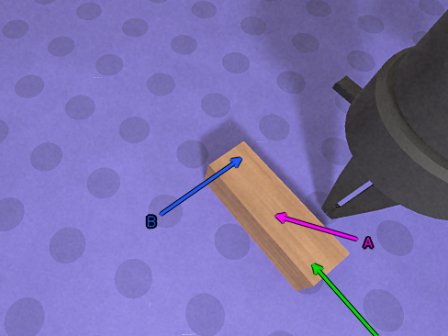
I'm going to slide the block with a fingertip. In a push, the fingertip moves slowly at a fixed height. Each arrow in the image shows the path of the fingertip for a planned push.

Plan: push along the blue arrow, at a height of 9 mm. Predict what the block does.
It slides, and turns clockwise by about 30° (seen from above).
